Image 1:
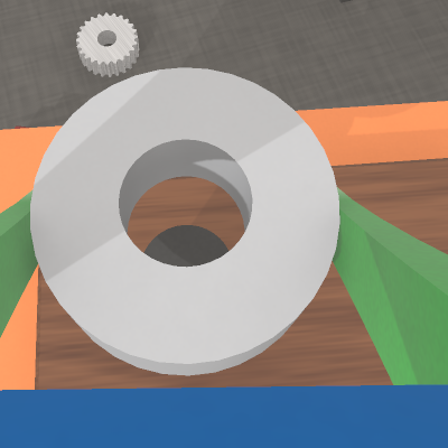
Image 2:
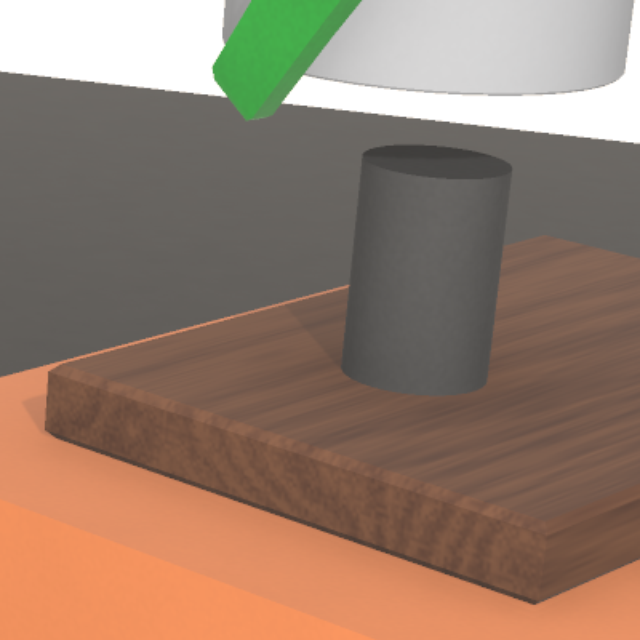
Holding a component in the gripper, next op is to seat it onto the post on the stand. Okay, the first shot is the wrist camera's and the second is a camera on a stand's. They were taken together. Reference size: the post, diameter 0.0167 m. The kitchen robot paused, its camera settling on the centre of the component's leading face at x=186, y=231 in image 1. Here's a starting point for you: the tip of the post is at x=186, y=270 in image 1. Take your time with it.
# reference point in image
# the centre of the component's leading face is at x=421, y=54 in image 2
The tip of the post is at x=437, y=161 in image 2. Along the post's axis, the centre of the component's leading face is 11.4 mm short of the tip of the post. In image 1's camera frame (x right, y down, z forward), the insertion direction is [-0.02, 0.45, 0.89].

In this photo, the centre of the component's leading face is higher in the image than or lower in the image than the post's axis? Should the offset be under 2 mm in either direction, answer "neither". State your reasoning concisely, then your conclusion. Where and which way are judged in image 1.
Lower end at x=186, y=231, post at x=186, y=270
Gap along the axis ≈ 11.4 mm
Pushed straight on, it lands at x=186, y=249
Its miss has a component of 20.7 px up in the image
Scale that way ≈ 5.56 px/mm
Offset = 20.7 / 5.56 = 3.7 mm
Answer: Higher
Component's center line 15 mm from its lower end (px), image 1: x=185, y=200
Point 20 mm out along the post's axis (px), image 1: x=186, y=238
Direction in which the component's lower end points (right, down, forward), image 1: [-0.02, 0.45, 0.89]
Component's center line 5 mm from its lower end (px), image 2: x=426, y=9
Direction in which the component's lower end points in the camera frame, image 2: [-0.06, 0.94, 0.33]
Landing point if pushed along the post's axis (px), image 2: x=410, y=155

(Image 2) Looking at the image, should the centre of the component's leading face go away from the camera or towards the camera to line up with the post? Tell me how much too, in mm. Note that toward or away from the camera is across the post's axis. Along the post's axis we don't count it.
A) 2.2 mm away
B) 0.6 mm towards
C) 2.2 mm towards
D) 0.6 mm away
C

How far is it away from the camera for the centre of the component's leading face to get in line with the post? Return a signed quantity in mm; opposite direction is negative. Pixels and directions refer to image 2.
-2.2

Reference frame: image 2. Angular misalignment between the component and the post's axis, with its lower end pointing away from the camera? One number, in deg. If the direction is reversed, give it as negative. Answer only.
0
